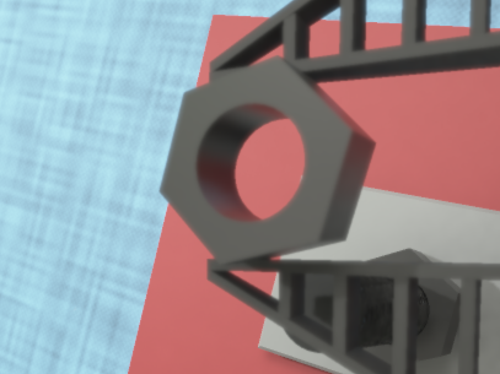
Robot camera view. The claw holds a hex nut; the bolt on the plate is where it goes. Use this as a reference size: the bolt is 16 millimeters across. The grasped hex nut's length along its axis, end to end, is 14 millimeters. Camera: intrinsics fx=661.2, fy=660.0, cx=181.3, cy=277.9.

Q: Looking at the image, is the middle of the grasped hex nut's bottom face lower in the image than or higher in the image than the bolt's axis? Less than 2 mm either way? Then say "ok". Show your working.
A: Leading end at [282, 171], bolt at [319, 307]
Gap along the axis ≈ 12.0 mm
Pushed straight on, it lands at [310, 184]
Its miss has a component of 117.1 px toward the top of the picture
Scale that way ≈ 5.88 px/mm
Offset = 117.1 / 5.88 = 19.9 mm
=> Higher

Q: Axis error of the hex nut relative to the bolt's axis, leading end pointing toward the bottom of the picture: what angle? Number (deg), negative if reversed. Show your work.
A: Leading end at [282, 171]
10 mm back along its center line: [258, 165]
If it were straight, that would be at [255, 159]
The difference has a component of 6.0 px toward the bottom of the picture
At about 7.07 px/mm, that's 6.0 / 7.07 = 0.8 mm
Its tail end leans asin(0.8 / 10) = 5° that way, so its leading end points toward the top of the picture
=> -5

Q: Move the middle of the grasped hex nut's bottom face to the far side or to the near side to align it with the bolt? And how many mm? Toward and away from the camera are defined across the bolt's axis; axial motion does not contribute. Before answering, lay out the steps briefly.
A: Leading end at [282, 171], bolt at [319, 307]
Gap along the axis ≈ 12.0 mm
Pushed straight on, it lands at [310, 184]
Its miss has a component of 41.4 px to the far side
Scale that way ≈ 5.58 px/mm
Offset = 41.4 / 5.58 = 7.4 mm
=> 7.4 mm to the near side

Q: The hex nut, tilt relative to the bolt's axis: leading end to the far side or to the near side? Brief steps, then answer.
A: Leading end at [282, 171]
10 mm back along its center line: [258, 165]
If it were straight, that would be at [255, 159]
The difference has a component of 3.8 px to the near side
At about 6.23 px/mm, that's 3.8 / 6.23 = 0.6 mm
Its tail end leans asin(0.6 / 10) = 3° that way, so its leading end points to the far side
=> Far side

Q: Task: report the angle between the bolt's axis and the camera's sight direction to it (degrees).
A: 20

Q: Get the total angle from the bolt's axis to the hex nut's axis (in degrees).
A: 6

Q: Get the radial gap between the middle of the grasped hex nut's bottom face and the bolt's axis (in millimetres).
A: 21.2
